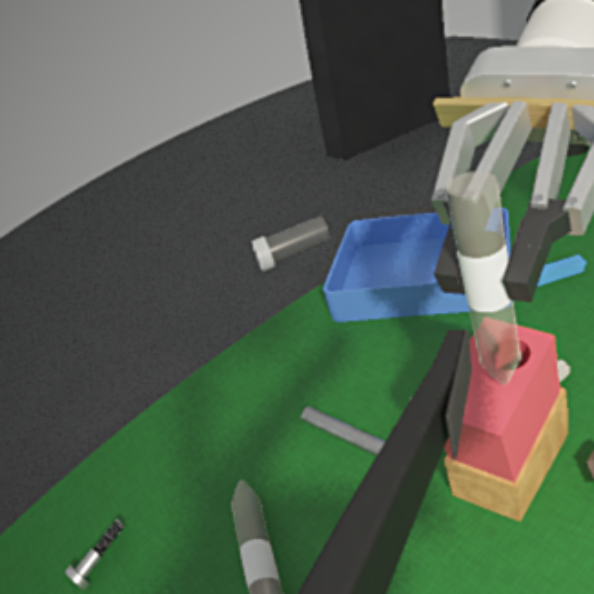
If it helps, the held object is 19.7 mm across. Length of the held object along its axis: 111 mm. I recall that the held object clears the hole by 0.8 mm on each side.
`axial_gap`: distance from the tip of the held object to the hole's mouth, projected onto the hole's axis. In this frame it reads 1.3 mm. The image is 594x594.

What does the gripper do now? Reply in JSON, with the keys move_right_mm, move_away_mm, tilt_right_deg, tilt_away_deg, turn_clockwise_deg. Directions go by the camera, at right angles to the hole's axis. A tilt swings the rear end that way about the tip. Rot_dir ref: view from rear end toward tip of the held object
{"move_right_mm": 6.4, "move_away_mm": 17.6, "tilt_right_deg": -2, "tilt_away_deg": -5, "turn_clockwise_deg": 0}
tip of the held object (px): (504, 381)
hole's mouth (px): (510, 354)
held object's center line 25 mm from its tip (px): (498, 346)
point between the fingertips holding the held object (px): (482, 288)
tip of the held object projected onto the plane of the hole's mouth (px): (504, 383)
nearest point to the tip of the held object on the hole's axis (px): (510, 352)
